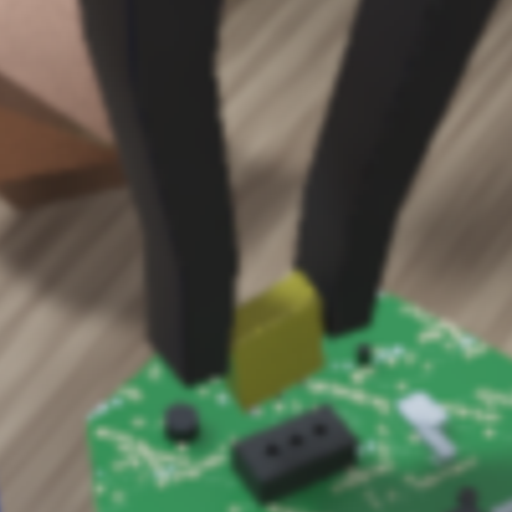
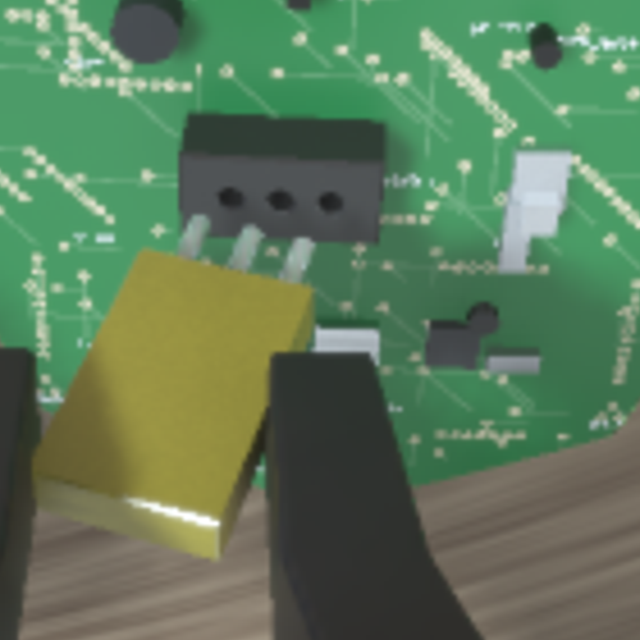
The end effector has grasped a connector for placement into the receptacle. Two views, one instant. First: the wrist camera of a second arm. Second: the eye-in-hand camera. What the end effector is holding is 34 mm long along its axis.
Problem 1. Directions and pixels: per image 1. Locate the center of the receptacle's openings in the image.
(296, 439)
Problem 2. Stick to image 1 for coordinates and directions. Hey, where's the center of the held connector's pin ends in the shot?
(278, 396)
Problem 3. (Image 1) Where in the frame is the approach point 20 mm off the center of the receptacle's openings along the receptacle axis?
(302, 366)
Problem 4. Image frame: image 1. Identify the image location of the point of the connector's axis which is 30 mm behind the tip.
(266, 318)
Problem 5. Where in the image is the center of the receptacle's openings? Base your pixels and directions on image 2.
(280, 202)
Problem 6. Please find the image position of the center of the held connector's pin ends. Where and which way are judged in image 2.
(252, 233)
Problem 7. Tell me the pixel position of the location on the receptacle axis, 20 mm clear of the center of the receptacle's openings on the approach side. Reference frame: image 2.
(268, 331)
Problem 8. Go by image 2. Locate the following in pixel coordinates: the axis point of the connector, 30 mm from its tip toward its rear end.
(138, 483)
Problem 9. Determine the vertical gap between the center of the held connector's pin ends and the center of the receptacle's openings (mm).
10 mm
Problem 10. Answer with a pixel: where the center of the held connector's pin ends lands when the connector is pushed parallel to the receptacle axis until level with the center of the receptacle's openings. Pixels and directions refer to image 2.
(259, 174)
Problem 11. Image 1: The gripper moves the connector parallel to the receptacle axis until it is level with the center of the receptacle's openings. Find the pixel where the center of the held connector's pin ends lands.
(275, 431)
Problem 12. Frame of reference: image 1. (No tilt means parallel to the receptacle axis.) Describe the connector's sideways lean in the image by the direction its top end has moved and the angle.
Left, 5°
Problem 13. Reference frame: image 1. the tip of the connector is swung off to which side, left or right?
right
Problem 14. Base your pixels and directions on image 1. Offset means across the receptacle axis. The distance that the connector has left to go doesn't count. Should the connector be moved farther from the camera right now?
No
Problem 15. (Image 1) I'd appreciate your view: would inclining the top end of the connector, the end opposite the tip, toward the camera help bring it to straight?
No
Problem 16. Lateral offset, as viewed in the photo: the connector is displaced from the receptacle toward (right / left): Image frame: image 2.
Left
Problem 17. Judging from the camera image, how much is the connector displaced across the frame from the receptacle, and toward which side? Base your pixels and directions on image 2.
2 mm toward the left
